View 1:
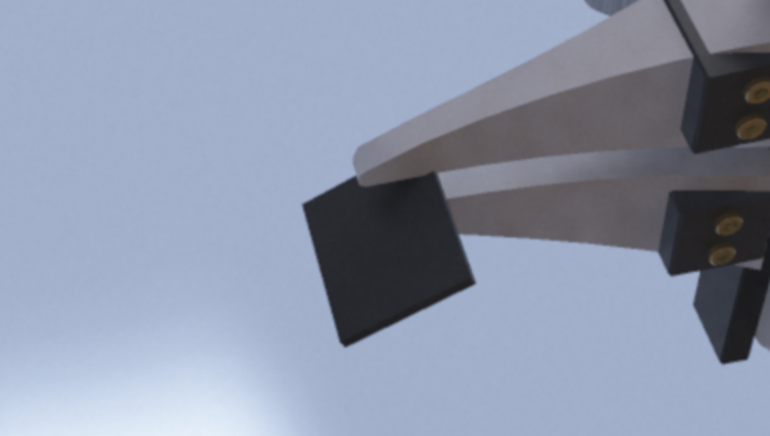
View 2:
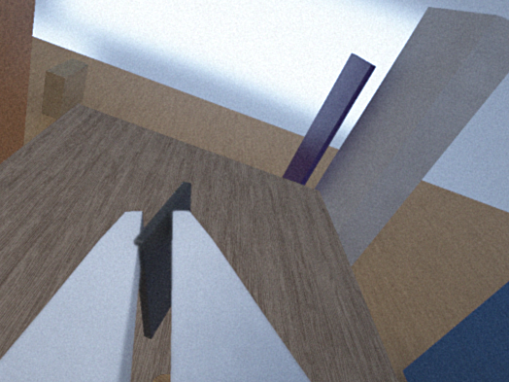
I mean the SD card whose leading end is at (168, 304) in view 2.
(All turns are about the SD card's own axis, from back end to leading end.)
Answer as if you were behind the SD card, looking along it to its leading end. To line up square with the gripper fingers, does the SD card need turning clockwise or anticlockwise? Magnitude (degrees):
Anticlockwise, 25°
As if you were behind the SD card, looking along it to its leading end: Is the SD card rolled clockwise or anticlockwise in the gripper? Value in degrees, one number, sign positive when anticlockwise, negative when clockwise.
-25
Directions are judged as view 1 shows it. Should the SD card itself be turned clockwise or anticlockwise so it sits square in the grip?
Clockwise
